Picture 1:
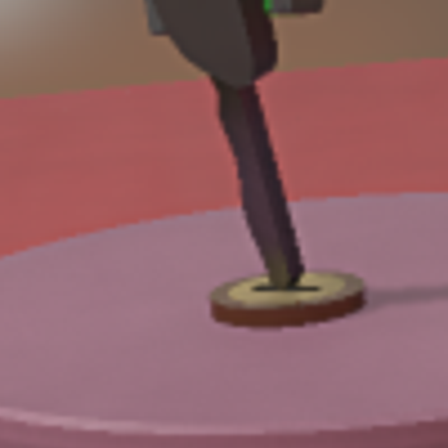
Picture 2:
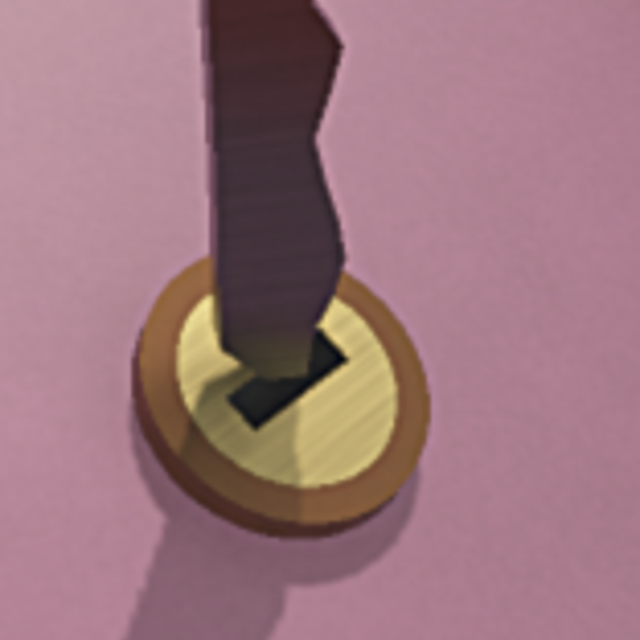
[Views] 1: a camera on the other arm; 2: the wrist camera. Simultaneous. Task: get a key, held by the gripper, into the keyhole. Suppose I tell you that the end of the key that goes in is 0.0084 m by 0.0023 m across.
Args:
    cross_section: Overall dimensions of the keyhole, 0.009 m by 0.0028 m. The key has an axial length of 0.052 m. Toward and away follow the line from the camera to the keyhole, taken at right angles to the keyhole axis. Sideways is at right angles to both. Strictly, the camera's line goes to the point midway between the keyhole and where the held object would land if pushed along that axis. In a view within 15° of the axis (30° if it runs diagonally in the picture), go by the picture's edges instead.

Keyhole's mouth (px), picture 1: (286, 288)
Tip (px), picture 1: (284, 284)
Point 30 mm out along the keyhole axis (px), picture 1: (265, 44)
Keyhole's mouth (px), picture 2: (288, 379)
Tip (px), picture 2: (282, 364)
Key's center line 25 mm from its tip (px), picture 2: (281, 22)
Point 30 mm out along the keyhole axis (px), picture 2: (461, 82)
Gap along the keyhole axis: 0.8 mm
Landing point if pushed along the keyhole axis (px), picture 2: (278, 370)
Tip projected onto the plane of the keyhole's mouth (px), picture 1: (284, 290)

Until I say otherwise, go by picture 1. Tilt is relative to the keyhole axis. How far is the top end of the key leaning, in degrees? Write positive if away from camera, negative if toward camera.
-20°

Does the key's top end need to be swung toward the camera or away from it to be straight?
The top end needs to be swung away from the camera.

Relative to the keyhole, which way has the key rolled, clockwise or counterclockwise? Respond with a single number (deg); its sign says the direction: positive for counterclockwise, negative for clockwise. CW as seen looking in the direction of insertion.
-34

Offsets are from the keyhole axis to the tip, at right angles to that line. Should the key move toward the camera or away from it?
away

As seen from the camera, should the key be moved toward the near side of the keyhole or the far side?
far

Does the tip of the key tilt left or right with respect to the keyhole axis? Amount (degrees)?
Right, 9°

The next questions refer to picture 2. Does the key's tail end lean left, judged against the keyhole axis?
Yes

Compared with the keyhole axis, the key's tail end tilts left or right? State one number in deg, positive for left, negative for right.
21
